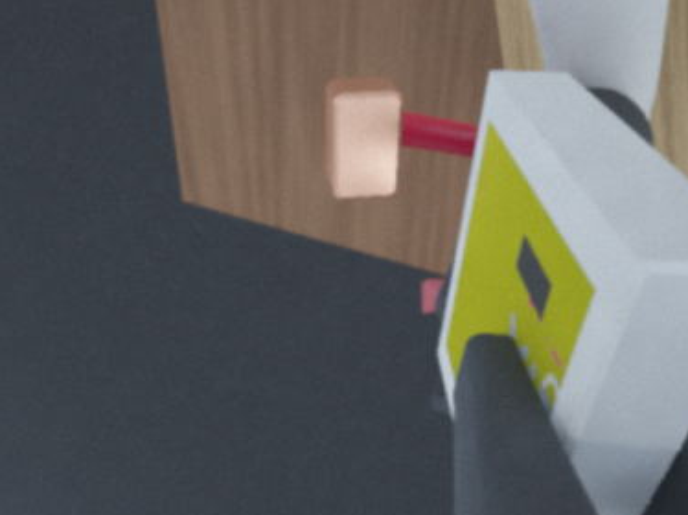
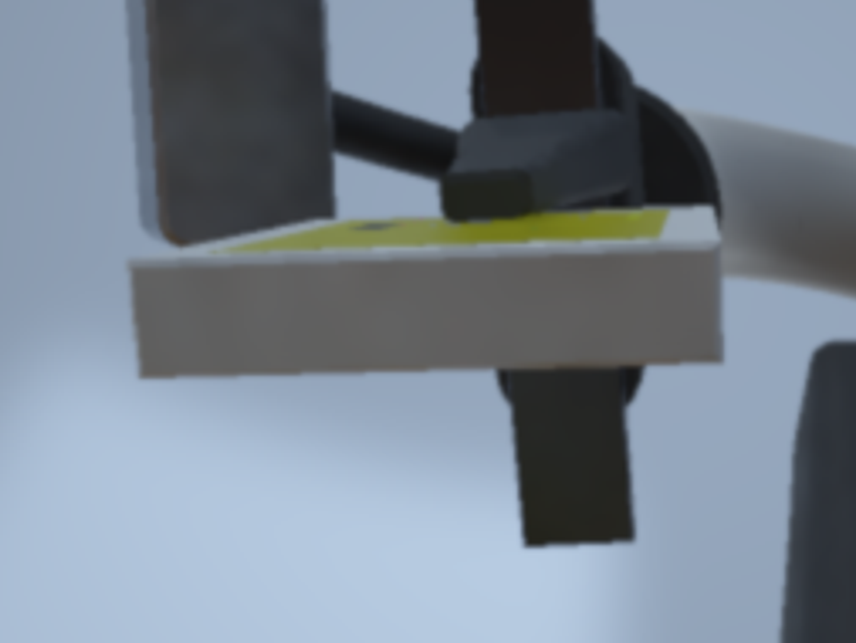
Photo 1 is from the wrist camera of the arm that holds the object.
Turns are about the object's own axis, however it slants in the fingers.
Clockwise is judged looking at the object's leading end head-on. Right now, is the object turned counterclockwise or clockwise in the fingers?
Clockwise
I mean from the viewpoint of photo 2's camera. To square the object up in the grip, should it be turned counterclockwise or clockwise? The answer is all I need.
Counterclockwise
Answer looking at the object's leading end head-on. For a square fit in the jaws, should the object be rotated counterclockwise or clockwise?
Counterclockwise
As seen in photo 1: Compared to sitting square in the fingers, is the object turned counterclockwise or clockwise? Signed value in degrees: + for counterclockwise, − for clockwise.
2
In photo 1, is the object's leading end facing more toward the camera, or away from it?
Away
